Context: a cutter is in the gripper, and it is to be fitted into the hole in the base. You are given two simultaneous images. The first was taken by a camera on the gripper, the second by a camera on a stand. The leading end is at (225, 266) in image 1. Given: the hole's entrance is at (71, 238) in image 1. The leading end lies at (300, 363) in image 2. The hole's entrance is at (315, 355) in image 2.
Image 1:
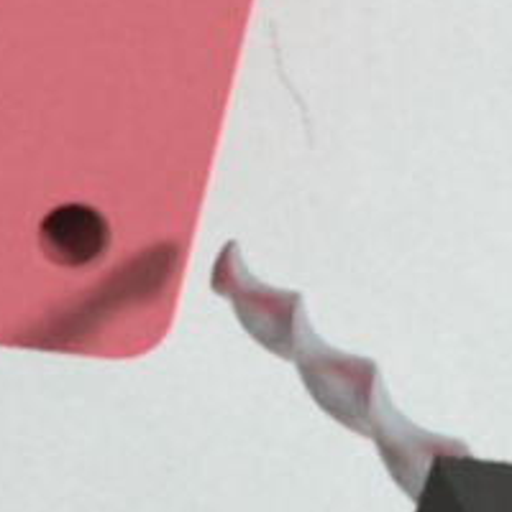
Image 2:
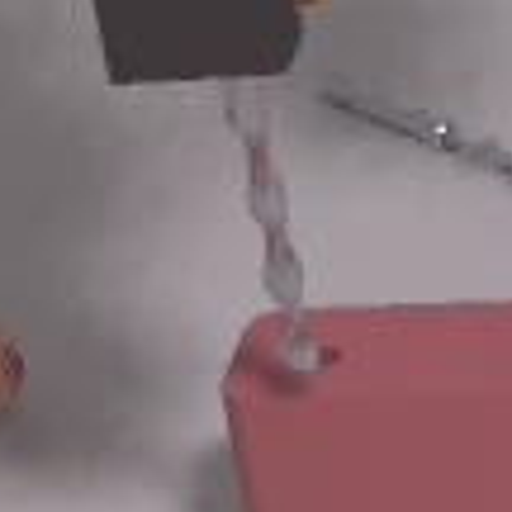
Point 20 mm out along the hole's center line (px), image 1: (93, 357)
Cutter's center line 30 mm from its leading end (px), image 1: (428, 461)
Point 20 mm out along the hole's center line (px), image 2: (286, 195)
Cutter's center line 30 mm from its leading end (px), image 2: (256, 149)
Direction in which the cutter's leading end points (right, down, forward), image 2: [0.15, 0.73, 0.67]
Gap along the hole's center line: 5 mm
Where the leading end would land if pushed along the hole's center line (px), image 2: (308, 405)
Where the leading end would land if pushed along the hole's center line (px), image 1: (214, 238)

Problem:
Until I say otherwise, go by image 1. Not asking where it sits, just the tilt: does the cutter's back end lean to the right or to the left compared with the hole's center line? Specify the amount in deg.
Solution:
Right, 13°

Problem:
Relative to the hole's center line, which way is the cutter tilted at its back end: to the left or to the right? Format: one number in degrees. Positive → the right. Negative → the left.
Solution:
13

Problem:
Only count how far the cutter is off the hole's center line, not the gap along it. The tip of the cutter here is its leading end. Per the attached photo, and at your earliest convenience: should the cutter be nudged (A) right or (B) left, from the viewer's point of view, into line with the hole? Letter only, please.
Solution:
B

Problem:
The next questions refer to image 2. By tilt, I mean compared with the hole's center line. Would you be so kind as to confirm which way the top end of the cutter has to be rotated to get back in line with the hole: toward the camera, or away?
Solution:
Away

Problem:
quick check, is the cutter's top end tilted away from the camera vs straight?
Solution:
no
